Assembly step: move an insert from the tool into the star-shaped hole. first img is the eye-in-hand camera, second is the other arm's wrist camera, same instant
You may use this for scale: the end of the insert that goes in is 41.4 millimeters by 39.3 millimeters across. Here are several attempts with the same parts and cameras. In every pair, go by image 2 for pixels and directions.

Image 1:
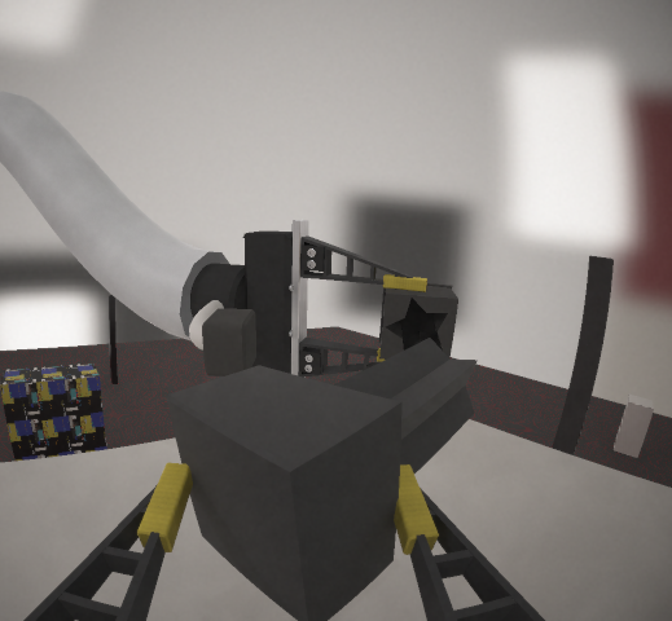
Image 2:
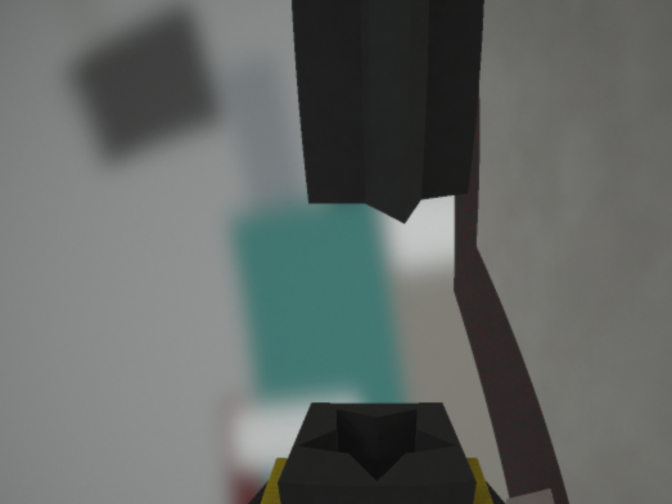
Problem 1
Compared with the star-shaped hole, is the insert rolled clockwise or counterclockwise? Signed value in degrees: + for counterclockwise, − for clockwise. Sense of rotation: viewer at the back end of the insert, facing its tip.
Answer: 9
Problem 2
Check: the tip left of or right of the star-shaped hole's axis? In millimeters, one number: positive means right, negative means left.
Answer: 2.4
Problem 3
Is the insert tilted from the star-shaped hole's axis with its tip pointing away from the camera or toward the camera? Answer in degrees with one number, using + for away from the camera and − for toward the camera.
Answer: 33
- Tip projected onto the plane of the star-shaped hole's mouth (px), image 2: [385, 424]

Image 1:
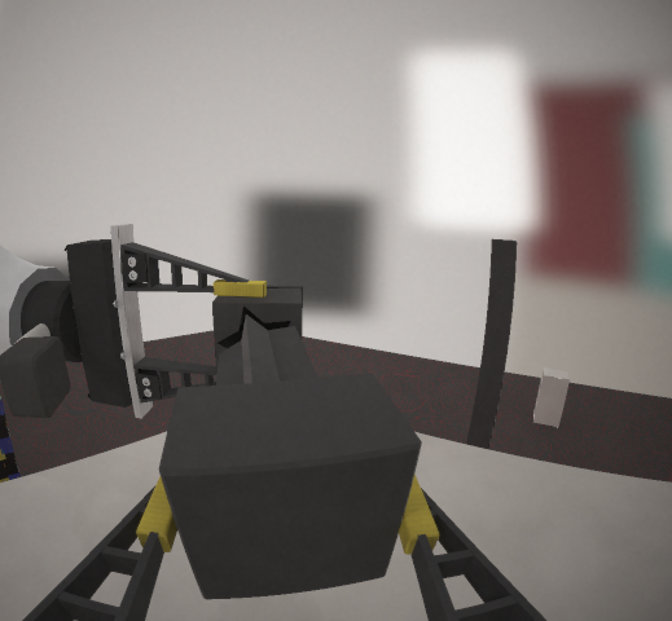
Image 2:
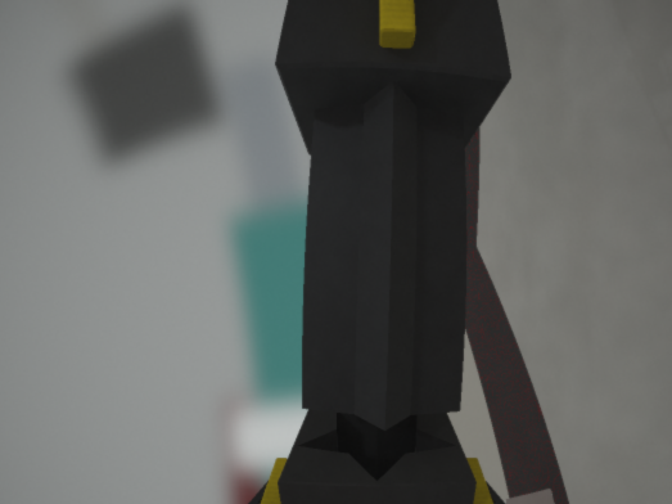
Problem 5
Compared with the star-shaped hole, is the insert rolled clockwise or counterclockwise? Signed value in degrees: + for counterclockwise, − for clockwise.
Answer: 2
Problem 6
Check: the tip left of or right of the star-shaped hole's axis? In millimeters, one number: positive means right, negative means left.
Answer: 1.0
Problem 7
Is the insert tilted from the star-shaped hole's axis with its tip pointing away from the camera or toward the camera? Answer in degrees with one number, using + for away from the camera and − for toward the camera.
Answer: -8
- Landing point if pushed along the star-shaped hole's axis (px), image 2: [380, 431]

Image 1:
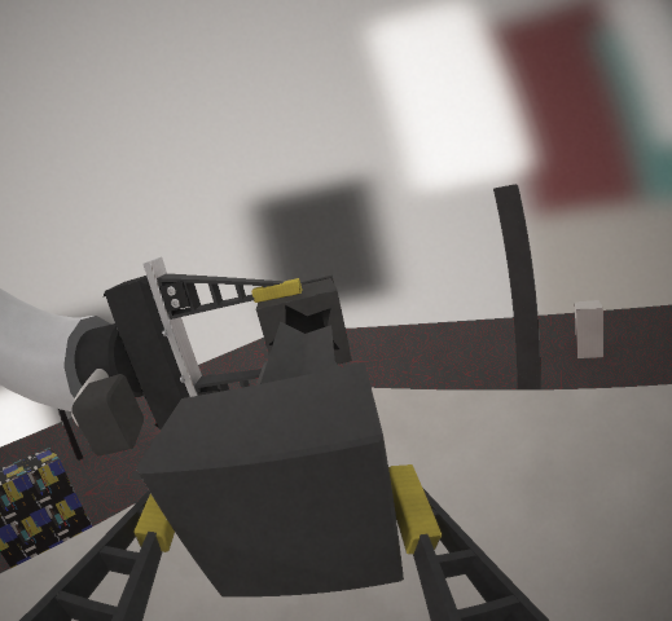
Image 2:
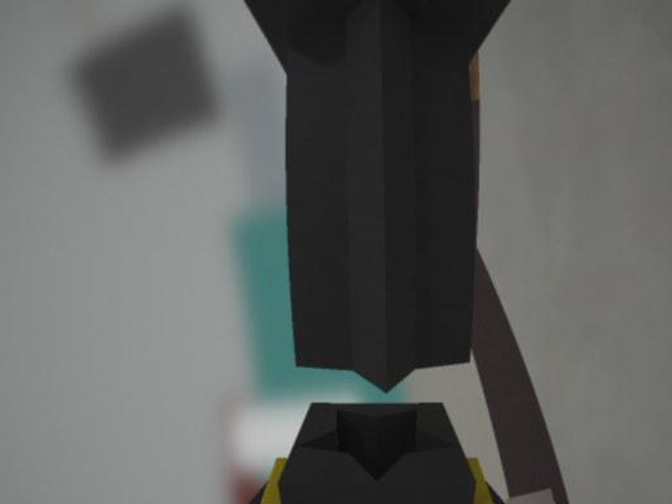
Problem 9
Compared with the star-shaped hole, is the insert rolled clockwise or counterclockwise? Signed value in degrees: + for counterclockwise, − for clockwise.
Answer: 1
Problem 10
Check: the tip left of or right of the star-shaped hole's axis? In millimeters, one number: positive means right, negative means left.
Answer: 1.4
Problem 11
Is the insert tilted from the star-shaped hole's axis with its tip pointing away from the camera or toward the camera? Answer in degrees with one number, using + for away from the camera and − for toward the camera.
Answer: 4
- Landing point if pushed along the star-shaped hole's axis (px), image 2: [382, 439]
